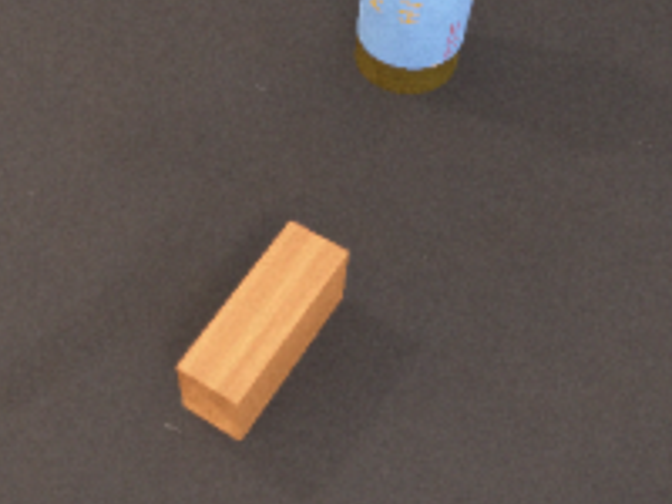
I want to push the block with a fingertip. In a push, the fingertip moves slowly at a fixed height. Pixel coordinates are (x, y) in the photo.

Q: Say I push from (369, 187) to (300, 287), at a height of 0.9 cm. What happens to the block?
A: It slides along with almost no turn.

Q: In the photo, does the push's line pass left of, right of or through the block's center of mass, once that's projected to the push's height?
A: Through it

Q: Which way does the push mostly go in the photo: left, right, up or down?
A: down
